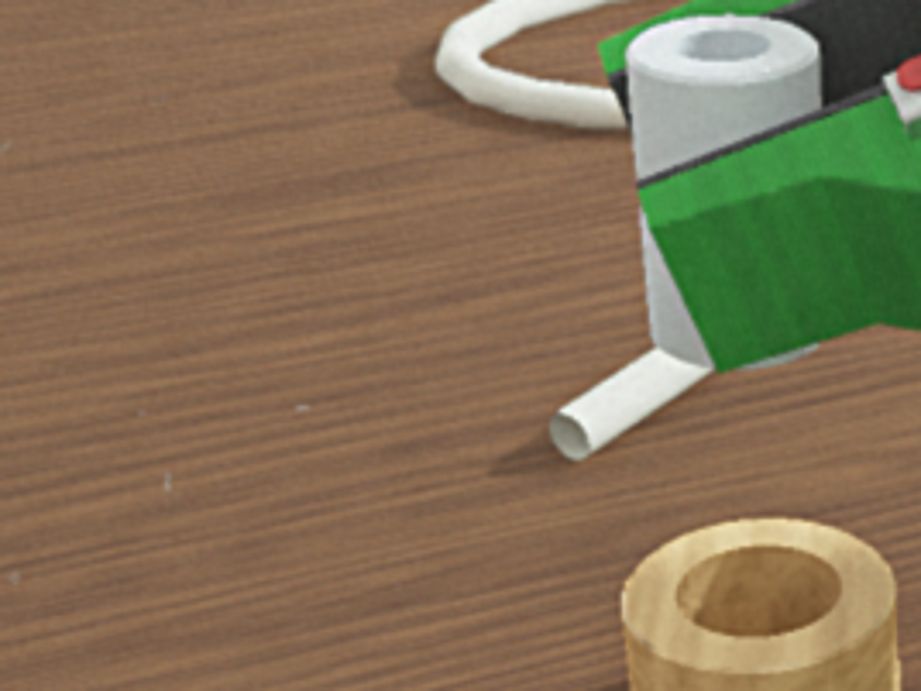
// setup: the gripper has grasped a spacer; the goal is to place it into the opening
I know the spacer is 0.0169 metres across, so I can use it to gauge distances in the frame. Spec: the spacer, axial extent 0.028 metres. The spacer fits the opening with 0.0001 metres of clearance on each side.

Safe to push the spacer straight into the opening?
Yes. It's lined up and straight, so guide it straight in.

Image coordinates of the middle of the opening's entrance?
(759, 589)

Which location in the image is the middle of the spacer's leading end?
(740, 328)

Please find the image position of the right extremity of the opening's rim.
(841, 583)

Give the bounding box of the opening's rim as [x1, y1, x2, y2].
[675, 545, 841, 637]

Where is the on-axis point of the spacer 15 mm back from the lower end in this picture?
(731, 182)

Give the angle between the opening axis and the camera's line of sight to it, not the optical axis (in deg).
56

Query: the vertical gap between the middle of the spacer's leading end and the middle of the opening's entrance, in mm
30.3

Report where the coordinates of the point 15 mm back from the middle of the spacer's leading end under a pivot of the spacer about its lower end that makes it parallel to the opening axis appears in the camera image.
(730, 182)

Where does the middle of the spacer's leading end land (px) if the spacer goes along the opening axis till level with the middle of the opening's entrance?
(759, 590)
